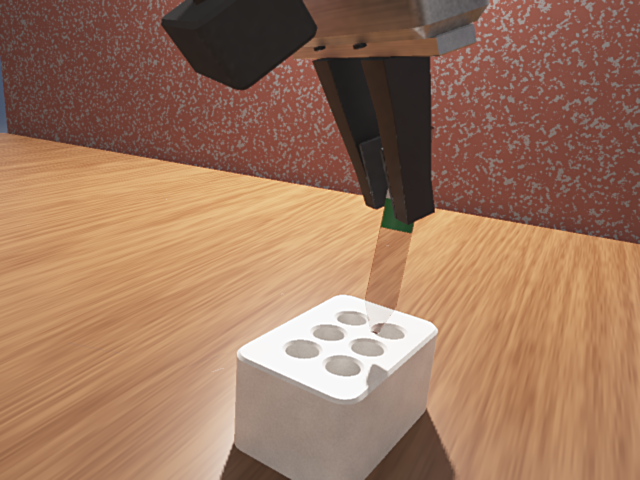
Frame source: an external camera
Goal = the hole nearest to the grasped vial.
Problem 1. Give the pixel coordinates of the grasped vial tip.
(374, 332)

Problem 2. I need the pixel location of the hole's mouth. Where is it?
(367, 347)

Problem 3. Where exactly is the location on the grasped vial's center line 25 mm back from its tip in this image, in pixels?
(385, 277)

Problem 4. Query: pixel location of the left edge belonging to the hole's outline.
(351, 344)

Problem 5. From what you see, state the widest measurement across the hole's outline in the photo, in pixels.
34

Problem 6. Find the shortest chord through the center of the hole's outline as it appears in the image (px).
16

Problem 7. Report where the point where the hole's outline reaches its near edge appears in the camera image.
(366, 355)

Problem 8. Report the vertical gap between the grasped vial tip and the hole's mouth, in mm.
9.9

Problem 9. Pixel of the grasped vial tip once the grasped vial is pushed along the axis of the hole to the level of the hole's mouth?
(371, 352)

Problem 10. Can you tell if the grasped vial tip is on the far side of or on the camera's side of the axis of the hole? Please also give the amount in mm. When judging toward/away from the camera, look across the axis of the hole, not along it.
4.5 mm to the camera's side

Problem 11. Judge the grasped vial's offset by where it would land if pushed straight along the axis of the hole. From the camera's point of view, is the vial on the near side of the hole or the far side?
The near side.

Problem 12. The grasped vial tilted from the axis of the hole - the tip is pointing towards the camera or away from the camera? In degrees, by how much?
14.3 deg towards

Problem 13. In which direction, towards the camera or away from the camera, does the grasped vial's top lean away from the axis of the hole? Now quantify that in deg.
14.3 deg away

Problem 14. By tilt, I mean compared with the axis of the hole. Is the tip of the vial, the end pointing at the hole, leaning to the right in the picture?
No

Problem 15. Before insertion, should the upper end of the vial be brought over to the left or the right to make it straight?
left
